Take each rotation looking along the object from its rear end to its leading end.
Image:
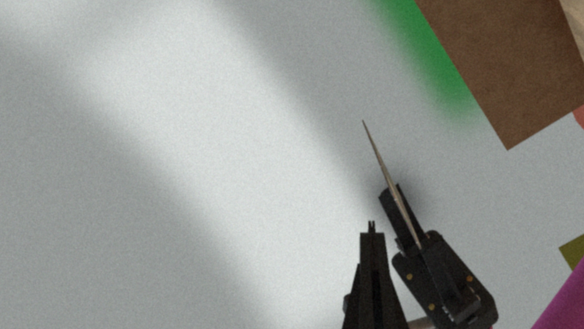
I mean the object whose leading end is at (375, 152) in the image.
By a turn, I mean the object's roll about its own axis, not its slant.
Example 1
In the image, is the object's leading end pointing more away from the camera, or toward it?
Toward
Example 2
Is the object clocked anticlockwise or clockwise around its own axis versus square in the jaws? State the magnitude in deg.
Anticlockwise, 14°
